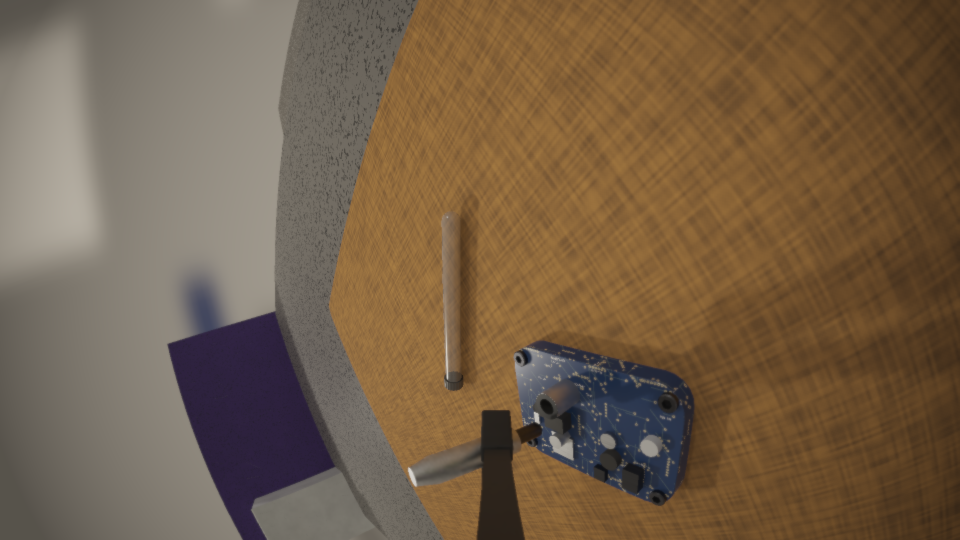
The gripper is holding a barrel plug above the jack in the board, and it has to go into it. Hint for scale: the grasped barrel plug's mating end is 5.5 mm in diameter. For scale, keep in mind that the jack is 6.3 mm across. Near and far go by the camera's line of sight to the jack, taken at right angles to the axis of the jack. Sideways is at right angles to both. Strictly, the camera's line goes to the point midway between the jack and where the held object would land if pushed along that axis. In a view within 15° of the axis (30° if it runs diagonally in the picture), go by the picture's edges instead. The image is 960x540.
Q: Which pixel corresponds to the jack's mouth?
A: (546, 406)
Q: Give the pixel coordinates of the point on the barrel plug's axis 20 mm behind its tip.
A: (490, 448)
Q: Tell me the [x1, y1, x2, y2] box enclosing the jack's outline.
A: [540, 398, 553, 414]
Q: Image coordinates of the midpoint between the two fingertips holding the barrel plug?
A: (495, 436)
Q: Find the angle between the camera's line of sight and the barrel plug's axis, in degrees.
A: 59.4°
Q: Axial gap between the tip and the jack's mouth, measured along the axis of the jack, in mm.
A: 3.4 mm
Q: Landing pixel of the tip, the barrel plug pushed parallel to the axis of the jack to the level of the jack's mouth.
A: (545, 423)
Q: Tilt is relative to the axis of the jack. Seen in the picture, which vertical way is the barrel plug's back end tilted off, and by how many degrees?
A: Up, 9.3°
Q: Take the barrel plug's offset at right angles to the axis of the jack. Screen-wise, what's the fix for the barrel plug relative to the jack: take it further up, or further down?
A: Take it further up on the screen.
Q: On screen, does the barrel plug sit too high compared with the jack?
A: No
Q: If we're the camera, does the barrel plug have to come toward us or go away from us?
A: toward us
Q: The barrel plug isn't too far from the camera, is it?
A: Yes, it is.
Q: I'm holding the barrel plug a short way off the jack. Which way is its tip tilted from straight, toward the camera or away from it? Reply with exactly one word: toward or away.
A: toward
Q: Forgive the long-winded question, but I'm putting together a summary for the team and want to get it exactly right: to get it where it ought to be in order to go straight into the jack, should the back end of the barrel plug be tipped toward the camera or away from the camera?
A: Toward
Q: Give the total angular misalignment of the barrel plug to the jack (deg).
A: 9.5°
